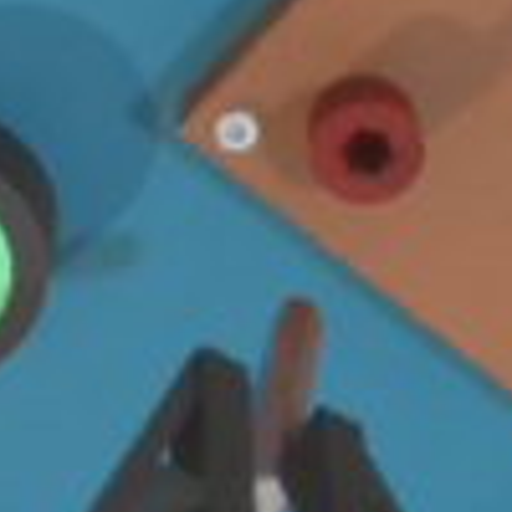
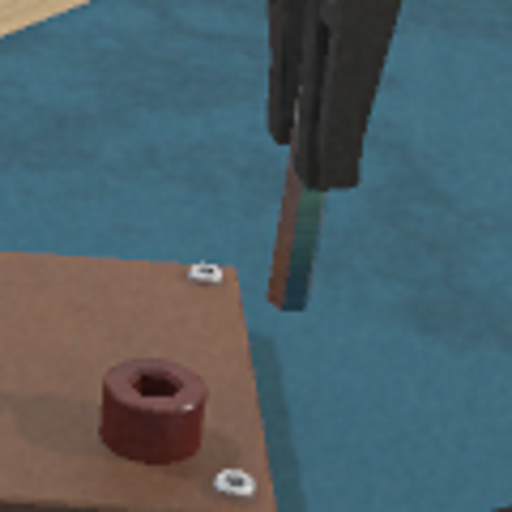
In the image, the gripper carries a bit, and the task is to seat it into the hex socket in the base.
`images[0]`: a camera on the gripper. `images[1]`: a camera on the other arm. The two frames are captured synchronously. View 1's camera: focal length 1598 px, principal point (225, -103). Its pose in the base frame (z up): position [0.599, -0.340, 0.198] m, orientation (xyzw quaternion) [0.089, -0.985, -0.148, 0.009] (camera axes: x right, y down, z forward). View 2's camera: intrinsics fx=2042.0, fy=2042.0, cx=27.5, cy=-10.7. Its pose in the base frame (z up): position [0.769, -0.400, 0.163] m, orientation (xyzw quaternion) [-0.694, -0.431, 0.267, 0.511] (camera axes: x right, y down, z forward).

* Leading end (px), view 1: (299, 317)
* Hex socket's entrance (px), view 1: (367, 154)
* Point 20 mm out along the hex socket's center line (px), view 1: (380, 235)
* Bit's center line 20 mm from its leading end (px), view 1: (279, 398)
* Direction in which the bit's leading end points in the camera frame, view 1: [0.15, -0.17, 0.97]
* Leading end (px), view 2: (288, 301)
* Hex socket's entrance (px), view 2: (155, 383)
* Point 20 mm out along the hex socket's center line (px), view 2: (169, 252)
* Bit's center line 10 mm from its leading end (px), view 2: (297, 242)
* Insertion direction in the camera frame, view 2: [-0.07, 0.94, 0.34]
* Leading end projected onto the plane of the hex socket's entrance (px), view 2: (278, 379)
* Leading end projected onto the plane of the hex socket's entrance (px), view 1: (295, 264)
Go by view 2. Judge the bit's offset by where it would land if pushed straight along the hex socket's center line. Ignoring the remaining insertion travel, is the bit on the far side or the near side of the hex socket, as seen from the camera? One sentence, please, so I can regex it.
It is on the far side.
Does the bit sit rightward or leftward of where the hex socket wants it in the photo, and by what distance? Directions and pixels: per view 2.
Rightward, 16.6 mm
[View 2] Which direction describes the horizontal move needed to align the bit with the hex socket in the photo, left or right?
Left
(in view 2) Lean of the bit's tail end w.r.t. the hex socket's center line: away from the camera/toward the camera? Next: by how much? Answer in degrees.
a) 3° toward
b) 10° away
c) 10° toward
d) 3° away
c
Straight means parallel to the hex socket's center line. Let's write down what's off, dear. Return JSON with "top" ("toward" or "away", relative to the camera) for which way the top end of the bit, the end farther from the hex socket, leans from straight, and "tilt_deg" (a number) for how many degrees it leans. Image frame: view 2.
{"top": "toward", "tilt_deg": 10}
